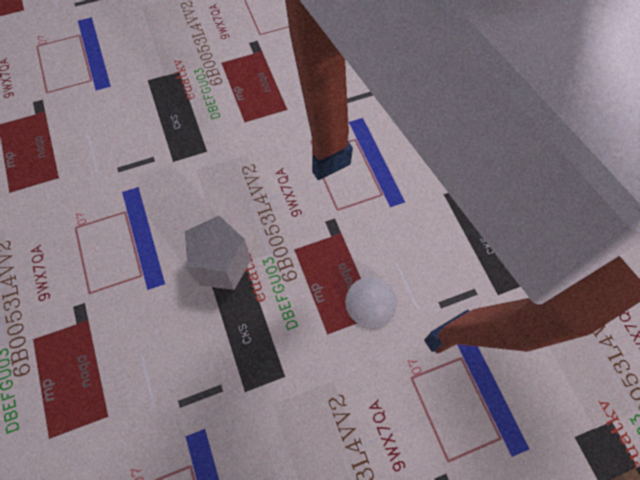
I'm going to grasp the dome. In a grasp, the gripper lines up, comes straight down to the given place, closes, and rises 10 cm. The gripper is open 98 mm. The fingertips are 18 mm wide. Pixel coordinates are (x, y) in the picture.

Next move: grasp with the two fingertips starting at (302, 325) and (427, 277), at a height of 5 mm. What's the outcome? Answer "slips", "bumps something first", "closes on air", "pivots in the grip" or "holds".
holds

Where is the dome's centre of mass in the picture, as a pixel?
(372, 299)
